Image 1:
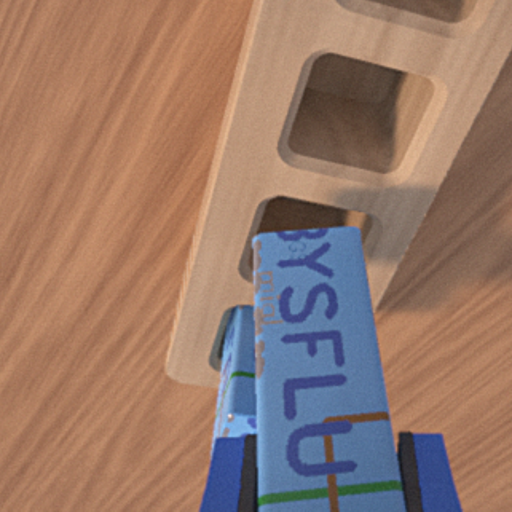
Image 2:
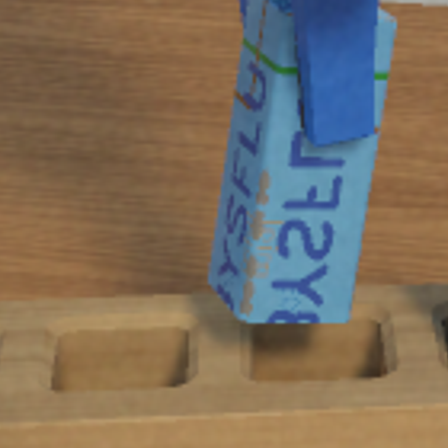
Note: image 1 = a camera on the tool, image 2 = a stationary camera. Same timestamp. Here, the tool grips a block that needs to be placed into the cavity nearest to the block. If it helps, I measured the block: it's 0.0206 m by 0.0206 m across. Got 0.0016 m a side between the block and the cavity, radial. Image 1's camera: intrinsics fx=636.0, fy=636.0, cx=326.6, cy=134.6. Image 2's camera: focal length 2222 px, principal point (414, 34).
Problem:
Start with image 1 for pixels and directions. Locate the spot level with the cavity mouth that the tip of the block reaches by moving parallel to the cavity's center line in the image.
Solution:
(307, 225)
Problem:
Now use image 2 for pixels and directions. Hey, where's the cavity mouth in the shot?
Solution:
(317, 341)
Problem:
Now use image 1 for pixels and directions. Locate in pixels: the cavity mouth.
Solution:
(309, 249)
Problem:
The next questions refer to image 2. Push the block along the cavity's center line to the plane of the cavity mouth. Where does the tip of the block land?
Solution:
(279, 349)
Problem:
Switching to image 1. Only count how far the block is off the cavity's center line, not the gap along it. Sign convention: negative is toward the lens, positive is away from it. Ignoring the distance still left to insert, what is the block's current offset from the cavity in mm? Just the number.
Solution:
-7.3
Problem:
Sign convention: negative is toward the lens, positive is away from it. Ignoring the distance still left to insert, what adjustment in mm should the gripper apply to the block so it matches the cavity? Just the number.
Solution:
7.3
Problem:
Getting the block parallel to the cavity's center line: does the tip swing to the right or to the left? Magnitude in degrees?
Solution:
right, 4.0°
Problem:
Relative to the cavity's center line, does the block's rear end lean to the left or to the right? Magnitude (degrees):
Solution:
right, 4.0°
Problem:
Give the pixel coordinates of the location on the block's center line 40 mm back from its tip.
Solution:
(327, 473)
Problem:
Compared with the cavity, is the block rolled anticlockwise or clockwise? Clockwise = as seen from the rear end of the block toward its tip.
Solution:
anticlockwise
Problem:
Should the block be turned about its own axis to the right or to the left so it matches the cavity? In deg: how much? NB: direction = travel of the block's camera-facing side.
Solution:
right, 17.6°
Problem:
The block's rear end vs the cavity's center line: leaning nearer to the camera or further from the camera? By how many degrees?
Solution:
further, 11.5°
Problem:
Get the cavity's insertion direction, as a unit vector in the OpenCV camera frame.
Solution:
[-0.03, -0.58, 0.82]
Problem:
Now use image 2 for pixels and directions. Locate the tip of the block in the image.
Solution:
(277, 302)
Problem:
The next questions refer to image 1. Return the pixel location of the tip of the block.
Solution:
(307, 258)
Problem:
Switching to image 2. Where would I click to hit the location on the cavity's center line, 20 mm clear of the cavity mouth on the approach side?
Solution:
(315, 241)
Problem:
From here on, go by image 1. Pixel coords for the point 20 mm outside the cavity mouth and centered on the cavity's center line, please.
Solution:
(309, 324)
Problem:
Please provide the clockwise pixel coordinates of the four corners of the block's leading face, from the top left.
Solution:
(252, 233), (360, 224), (356, 280), (260, 288)
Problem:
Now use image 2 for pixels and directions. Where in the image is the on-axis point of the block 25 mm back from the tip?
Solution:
(298, 168)
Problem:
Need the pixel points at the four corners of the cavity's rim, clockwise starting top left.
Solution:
(250, 313), (379, 307), (388, 372), (251, 378)
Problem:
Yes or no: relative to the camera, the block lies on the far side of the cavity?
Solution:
No
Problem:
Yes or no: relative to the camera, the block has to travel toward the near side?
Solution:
No
